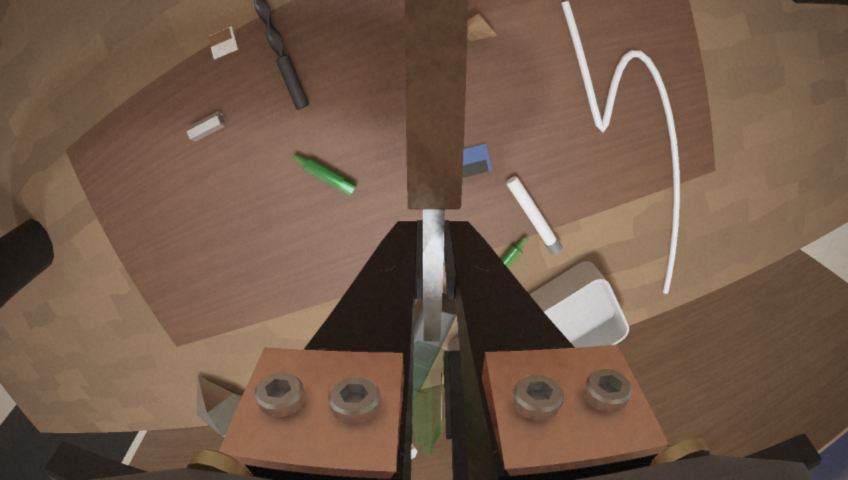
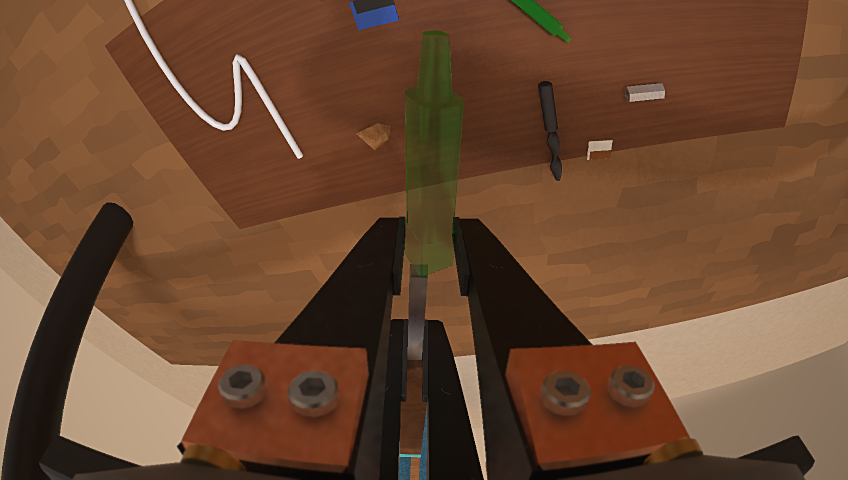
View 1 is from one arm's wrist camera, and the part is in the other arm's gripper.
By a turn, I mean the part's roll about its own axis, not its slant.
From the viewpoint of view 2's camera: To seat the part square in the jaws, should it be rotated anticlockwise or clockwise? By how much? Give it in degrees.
28 degrees clockwise
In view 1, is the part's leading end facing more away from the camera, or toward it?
toward
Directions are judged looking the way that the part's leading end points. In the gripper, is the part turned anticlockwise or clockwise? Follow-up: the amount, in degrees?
28 degrees anticlockwise
